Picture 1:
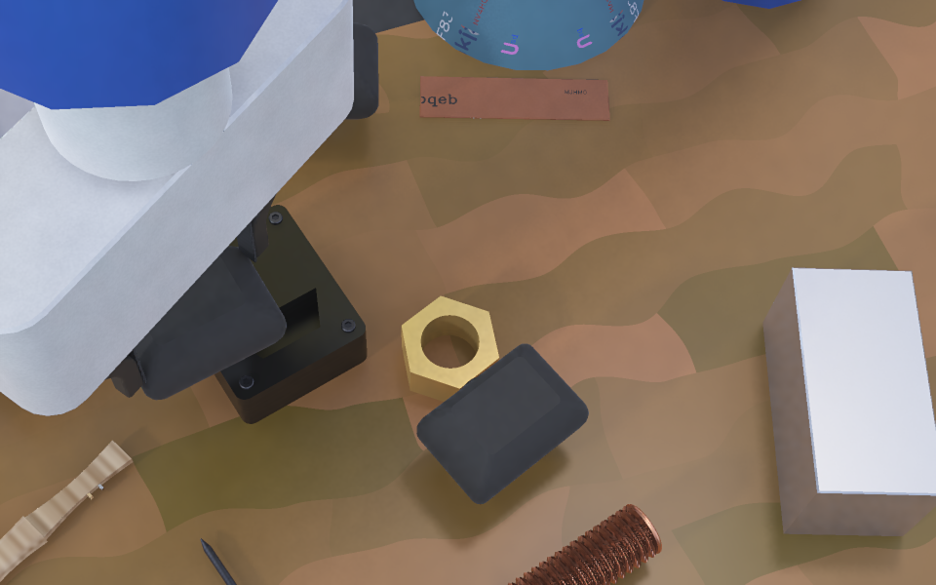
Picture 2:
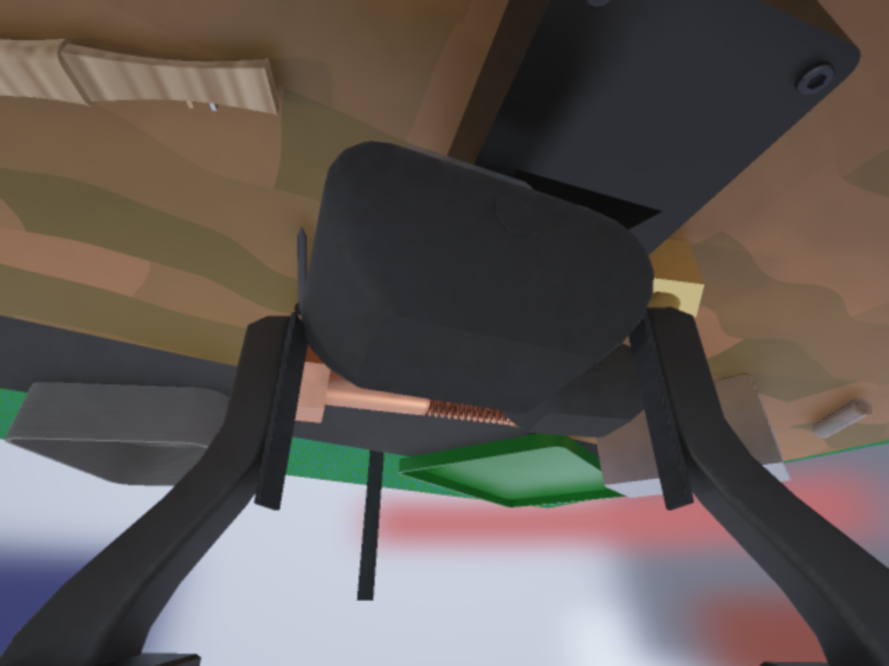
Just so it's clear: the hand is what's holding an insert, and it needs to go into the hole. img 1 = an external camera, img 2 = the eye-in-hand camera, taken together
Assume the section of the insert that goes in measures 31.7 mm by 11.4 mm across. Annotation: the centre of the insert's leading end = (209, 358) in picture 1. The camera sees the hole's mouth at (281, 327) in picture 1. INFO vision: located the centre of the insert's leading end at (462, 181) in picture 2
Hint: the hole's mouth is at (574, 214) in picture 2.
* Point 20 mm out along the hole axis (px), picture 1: (277, 301)
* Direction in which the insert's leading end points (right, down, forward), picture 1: [-0.01, 0.48, 0.88]
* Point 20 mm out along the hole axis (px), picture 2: (588, 287)
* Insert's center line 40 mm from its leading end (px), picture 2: (468, 352)
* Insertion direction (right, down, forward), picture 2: [0.00, -0.86, 0.50]
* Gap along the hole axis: 1.4 mm
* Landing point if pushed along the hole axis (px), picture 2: (462, 176)
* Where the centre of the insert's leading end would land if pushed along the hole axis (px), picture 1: (210, 360)

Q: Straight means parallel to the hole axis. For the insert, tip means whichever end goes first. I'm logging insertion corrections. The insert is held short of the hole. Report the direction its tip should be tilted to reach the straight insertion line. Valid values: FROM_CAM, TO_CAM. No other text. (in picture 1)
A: FROM_CAM

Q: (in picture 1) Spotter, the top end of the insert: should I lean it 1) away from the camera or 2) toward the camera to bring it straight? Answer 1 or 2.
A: 2

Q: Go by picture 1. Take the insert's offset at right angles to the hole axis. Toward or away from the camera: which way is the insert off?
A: Toward the camera

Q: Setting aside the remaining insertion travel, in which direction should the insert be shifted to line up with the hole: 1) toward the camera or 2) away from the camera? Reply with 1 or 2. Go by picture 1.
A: 2

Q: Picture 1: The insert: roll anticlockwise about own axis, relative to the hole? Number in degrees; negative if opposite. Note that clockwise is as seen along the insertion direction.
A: -2.5

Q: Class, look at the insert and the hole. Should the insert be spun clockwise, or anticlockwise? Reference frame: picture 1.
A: anticlockwise
